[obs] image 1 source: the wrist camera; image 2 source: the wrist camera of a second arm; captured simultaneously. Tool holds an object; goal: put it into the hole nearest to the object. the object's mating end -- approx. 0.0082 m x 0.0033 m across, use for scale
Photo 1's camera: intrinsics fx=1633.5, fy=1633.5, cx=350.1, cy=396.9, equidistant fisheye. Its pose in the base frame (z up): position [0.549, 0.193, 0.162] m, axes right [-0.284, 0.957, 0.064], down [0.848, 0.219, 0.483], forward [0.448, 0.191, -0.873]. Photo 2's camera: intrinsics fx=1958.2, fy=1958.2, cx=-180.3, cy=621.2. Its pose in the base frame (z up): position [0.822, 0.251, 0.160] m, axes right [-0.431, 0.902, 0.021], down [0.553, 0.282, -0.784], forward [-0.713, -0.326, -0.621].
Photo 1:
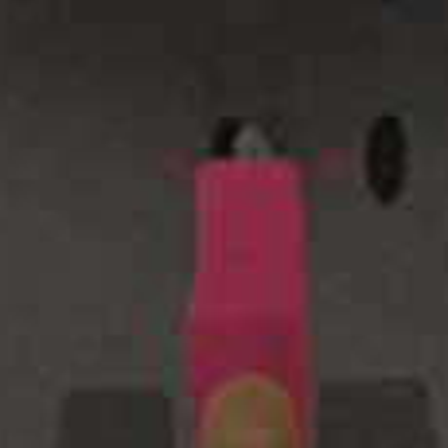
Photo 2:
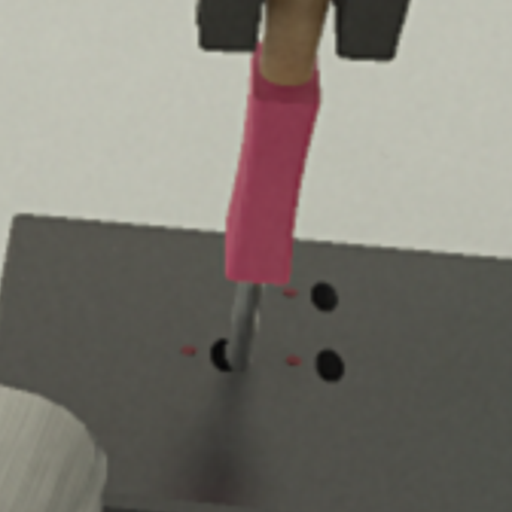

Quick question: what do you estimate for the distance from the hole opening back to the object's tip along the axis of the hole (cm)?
0.04

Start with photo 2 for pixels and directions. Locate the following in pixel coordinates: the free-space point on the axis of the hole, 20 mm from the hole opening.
[248, 216]

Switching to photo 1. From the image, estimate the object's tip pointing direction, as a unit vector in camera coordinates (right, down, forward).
[-0.05, -0.54, 0.84]

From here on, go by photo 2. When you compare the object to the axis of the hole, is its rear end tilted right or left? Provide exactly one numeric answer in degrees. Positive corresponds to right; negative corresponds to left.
-1

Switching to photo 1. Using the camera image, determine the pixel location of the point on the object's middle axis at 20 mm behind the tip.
[250, 276]

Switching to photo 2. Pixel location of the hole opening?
[224, 355]

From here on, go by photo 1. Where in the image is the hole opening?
[230, 162]

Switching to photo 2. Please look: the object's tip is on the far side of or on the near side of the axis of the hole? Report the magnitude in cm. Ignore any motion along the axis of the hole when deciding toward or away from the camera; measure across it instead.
0.02 cm to the near side

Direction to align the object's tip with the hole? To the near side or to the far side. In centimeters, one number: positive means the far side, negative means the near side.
+0.02

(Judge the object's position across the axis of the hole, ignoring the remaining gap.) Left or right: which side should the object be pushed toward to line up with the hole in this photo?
left

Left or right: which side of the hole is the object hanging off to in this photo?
right

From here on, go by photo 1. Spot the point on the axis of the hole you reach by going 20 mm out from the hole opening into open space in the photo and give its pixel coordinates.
[229, 256]

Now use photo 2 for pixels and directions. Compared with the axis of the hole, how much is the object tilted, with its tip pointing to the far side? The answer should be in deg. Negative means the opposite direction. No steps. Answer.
+4

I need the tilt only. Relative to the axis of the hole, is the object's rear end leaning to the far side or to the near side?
near side

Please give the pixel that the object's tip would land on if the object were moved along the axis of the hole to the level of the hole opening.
[238, 358]

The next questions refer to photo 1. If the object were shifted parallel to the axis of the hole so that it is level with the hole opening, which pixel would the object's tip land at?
[251, 166]

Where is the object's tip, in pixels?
[251, 167]

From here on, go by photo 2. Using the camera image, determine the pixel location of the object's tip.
[239, 355]

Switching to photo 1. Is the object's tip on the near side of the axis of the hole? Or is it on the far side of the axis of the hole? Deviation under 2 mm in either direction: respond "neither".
neither
